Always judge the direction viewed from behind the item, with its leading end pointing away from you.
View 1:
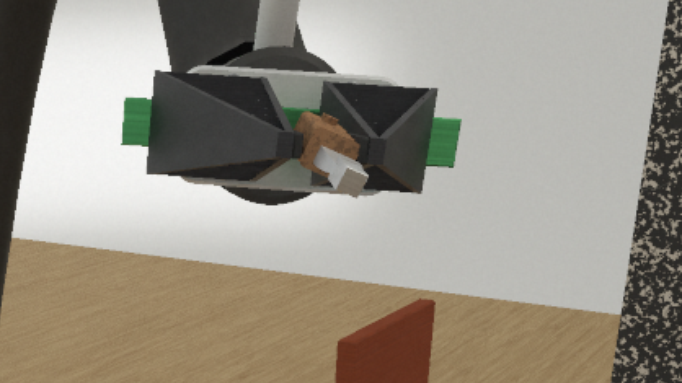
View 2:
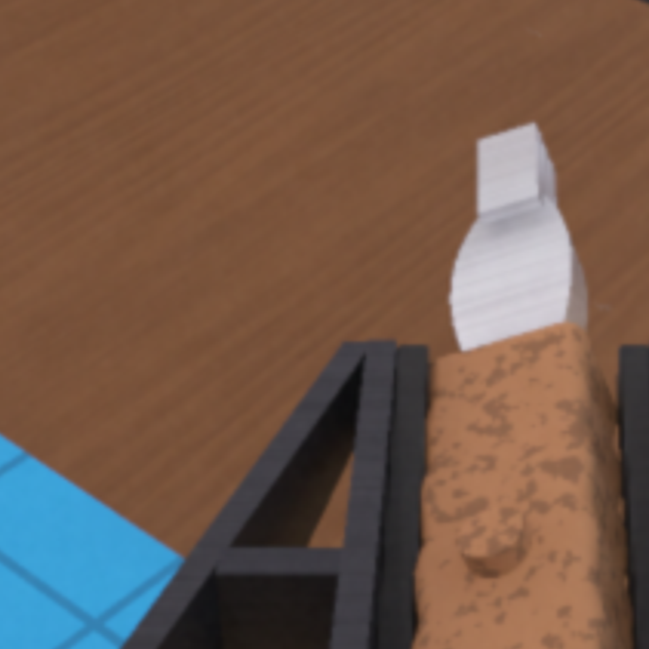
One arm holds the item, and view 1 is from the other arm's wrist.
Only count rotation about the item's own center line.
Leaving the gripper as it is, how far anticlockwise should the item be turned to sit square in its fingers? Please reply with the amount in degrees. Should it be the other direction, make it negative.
-19.3
